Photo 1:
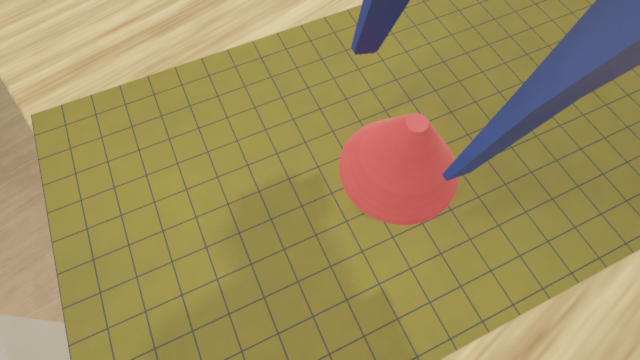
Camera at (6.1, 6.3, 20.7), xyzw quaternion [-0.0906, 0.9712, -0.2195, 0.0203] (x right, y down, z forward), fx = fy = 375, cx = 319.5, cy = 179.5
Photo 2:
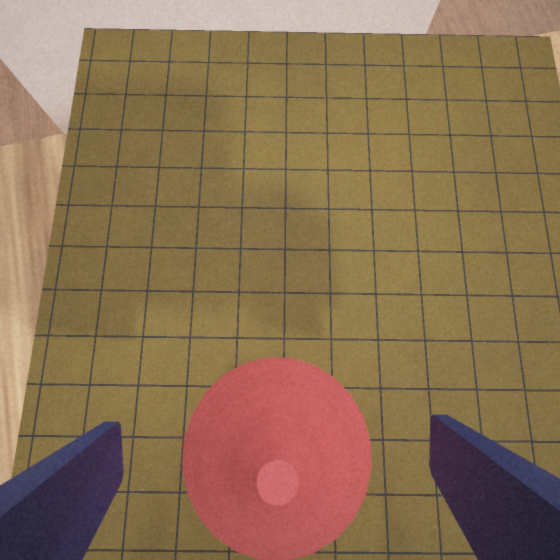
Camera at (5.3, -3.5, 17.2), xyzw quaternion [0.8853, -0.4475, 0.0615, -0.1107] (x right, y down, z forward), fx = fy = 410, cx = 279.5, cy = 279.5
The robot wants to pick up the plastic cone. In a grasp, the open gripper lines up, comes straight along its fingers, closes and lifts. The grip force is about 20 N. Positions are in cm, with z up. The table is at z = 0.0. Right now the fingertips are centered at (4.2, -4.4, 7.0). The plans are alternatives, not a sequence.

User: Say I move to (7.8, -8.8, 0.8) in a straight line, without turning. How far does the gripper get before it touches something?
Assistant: About 3.8 cm

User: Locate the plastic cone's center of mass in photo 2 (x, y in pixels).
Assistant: (277, 459)

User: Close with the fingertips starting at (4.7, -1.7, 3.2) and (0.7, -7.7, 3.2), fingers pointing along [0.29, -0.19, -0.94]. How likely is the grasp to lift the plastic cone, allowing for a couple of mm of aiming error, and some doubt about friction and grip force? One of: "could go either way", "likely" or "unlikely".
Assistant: could go either way
